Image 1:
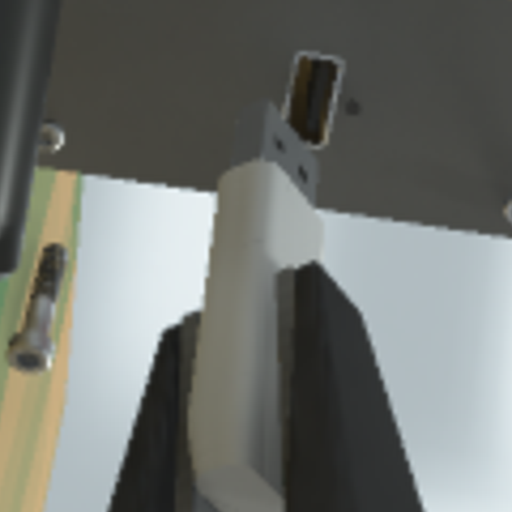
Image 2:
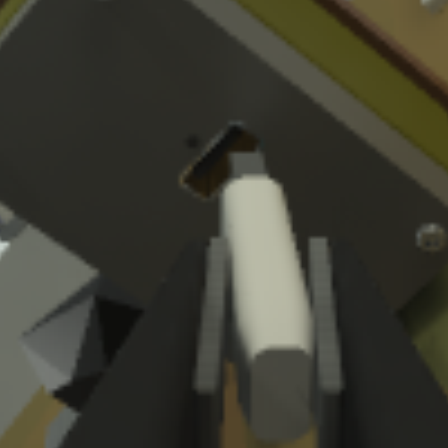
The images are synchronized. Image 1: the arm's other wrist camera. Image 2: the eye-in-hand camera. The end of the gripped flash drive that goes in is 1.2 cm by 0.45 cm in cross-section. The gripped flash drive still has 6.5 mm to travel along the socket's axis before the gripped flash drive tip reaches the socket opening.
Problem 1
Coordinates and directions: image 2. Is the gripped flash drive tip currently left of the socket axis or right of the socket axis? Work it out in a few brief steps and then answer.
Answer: Tip at (246, 190), socket at (221, 161)
Gap along the axis ≈ 6.5 mm
Pushed straight in, it lands at (247, 168)
Its miss has a component of 26.5 px right
Scale that way ≈ 6.79 px/mm
Offset = 26.5 / 6.79 = 3.9 mm
Final answer: right
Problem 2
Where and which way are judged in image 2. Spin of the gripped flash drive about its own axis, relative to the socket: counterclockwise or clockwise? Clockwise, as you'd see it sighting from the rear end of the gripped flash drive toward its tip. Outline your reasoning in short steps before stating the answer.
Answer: Across its tip, its midline runs from (230, 190) to (262, 189)
Matched to the socket, that would run from (234, 181) to (258, 199)
So it's rolled about 41° counterclockwise
Final answer: counterclockwise
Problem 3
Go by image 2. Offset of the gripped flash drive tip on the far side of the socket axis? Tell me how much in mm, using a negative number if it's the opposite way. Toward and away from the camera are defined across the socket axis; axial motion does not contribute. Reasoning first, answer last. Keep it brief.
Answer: Image 2: tip at (246, 190), socket at (221, 161)
Image 1: tip at (278, 135), socket at (310, 101)
Let g be the gap along the axis, d the offset away from image 2's camera, and s the offset to the right in image 2
s ≈ 3.9 mm
In image 2 it looks 3.7 mm out along the axis: 0.46 g + 0.89 d - 0.02 s = 3.7
In image 1 it looks 4.4 mm out along the axis: 0.53 g - 0.75 d + 0.4 s = 4.4
Solving: g = 6.6 mm, d = 0.9 mm
Final answer: 0.9
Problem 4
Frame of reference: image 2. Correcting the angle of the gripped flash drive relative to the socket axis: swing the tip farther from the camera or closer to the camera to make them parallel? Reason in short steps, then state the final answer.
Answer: If it were straight, the gripped flash drive would be seen about 29° from end-on
It's seen about 24° from end-on
Its rear end leans 29 - 24 = 5° closer to the camera, so its tip points farther from the camera
Final answer: closer
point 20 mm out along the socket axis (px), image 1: (308, 194)
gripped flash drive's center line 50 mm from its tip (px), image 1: (248, 477)
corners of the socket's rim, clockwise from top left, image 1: (299, 55), (340, 61), (322, 145), (282, 139)
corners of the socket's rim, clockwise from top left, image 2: (235, 122), (262, 142), (207, 200), (180, 180)
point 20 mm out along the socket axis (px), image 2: (215, 231)
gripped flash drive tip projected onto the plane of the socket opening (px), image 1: (279, 107)
